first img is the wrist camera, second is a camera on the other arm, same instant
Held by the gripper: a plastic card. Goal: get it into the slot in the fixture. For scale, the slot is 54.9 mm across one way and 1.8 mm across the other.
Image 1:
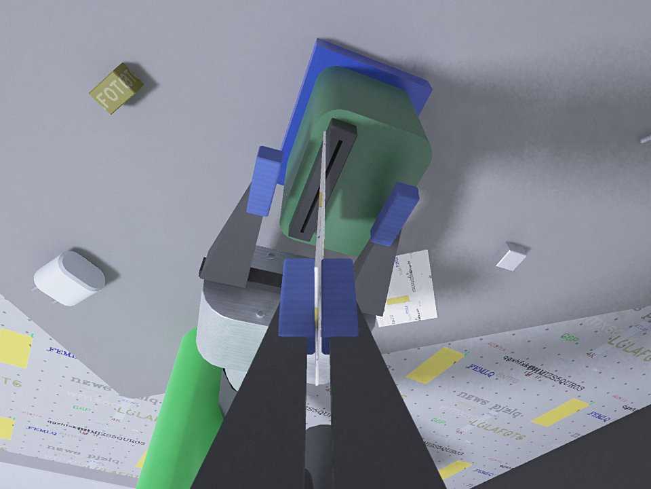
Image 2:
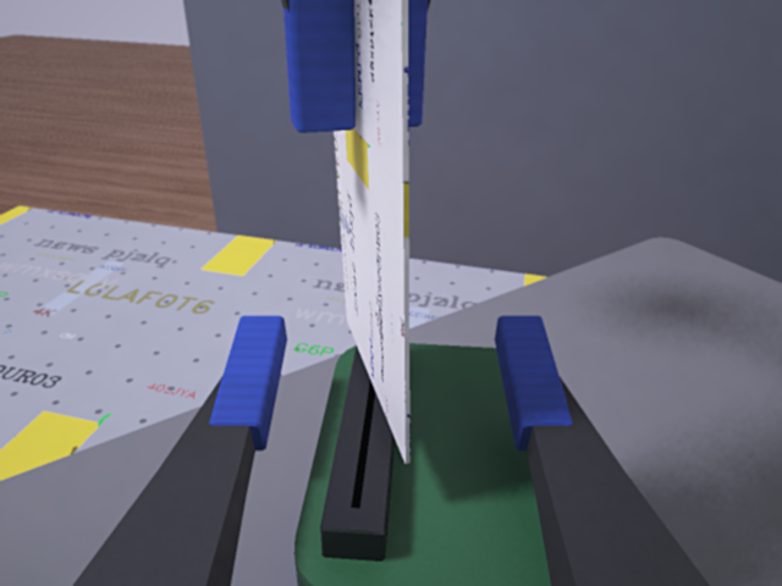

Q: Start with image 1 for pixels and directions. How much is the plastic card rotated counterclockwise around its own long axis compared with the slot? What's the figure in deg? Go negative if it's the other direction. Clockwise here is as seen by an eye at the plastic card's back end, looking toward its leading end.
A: 20

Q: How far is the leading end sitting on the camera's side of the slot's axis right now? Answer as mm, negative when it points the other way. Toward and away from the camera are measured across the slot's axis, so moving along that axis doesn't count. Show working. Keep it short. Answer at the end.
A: Image 1: leading end at (324, 186), slot at (319, 190)
Image 2: leading end at (373, 380), slot at (369, 409)
Let g be the gap along the axis, d the offset away from image 1's camera, and s the offset to the right in image 1
s ≈ 2.1 mm
In image 1 it looks -1.7 mm out along the axis: 0.55 g + 0.84 d - 0.01 s = -1.7
In image 2 it looks 6.5 mm out along the axis: 0.74 g - 0.65 d + 0.17 s = 6.5
Solving: g = 4.2 mm, d = -4.7 mm
Answer: 4.7

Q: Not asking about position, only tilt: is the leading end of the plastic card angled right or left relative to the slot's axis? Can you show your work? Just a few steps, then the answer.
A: Leading end at (324, 186)
50 mm back along its center line: (320, 256)
If it were straight, that would be at (324, 259)
The difference has a component of 4.3 px left
At about 2.7 px/mm, that's 4.3 / 2.7 = 1.6 mm
Its back end leans asin(1.6 / 50) = 2° that way, so its leading end points right
Answer: Right

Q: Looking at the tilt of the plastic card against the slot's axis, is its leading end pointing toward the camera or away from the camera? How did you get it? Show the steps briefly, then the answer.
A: If it were straight, the plastic card would be seen about 33° from end-on
It's seen about 31° from end-on
Its back end leans 33 - 31 = 2° toward the camera, so its leading end points away from the camera
Answer: Away
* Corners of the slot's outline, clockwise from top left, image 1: (338, 140), (342, 142), (303, 232), (300, 231)
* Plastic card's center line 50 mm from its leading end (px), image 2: (364, 174)
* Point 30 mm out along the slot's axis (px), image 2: (369, 298)
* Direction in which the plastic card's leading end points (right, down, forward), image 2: [0.02, 0.86, 0.50]
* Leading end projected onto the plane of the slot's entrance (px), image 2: (373, 394)
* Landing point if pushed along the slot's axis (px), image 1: (324, 181)

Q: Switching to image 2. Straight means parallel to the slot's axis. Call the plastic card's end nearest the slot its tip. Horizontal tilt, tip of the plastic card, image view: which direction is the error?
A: Right

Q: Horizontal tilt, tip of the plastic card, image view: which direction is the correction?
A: Left
